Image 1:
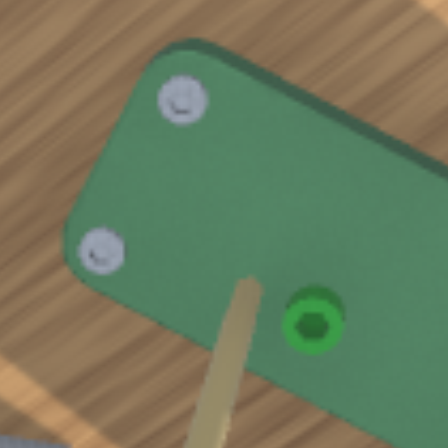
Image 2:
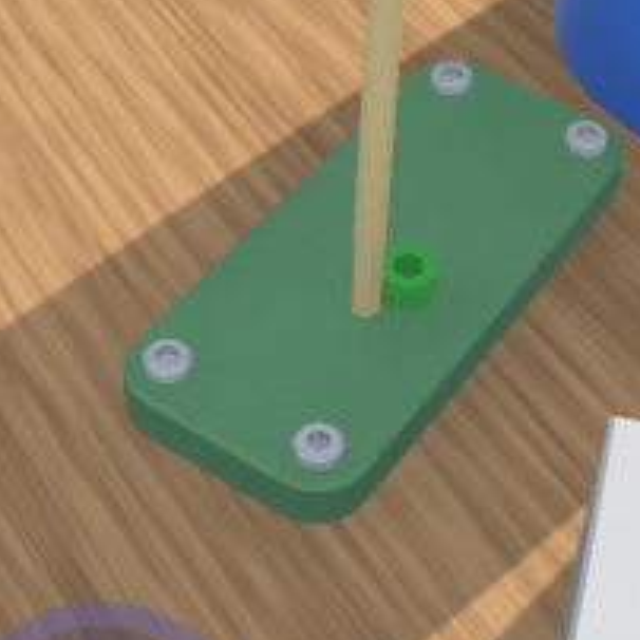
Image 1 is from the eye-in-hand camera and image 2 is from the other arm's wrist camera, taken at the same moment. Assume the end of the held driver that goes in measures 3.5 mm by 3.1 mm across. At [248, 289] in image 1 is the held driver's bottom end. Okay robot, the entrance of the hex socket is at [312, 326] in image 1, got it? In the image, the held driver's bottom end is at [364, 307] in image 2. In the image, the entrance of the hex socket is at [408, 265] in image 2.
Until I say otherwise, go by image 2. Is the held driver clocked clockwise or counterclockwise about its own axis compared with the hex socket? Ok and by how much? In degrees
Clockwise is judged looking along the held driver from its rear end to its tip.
Can't tell exactly from this view: somewhere between 2° counterclockwise and 35° counterclockwise. A closer look or another angle would help.
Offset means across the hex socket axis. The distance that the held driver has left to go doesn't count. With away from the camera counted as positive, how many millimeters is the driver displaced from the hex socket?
-7.2 mm
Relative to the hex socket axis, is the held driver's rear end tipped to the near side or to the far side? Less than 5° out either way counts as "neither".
neither
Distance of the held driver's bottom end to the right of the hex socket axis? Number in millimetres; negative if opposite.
-4.6
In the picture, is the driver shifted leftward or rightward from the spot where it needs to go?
It's shifted leftward.
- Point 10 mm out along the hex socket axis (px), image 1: [306, 358]
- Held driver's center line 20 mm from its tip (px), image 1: [230, 353]
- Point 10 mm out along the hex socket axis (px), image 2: [413, 203]
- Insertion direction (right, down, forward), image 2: [-0.02, 0.78, 0.63]
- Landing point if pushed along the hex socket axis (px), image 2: [364, 308]
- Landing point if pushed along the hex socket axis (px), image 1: [248, 289]
